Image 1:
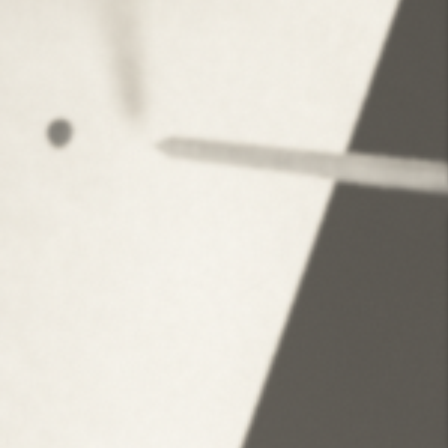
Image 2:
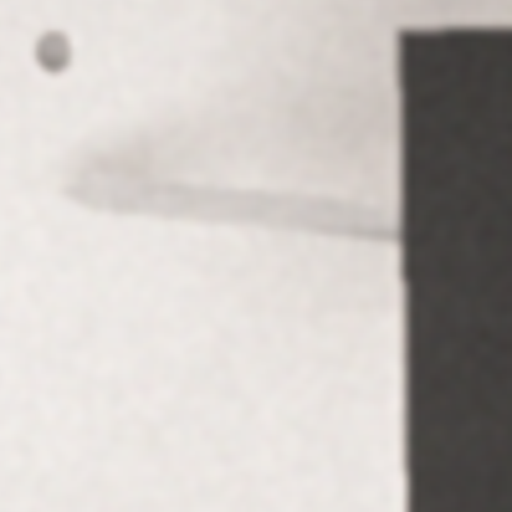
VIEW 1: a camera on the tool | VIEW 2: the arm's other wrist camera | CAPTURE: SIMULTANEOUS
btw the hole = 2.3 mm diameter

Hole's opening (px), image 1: (60, 132)
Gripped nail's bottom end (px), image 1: (152, 145)
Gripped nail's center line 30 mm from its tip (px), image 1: (436, 177)
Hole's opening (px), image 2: (55, 51)
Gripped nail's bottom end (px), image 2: (59, 189)
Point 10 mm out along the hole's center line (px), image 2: (162, 55)
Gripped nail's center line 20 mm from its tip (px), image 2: (320, 216)
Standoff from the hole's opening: 1.7 mm
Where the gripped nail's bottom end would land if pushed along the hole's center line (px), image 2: (42, 187)
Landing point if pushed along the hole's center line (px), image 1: (139, 141)
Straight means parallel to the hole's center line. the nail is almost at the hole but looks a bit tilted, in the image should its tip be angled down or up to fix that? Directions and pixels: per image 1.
its tip should be angled up.
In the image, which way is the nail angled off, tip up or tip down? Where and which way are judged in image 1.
Tip down
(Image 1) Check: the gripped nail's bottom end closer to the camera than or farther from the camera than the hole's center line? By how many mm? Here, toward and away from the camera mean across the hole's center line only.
Farther, 7.1 mm
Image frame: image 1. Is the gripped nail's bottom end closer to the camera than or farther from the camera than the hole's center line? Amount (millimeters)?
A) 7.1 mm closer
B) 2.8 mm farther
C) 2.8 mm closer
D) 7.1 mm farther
D
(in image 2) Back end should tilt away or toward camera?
toward
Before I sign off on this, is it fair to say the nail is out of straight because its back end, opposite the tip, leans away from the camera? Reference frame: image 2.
Yes
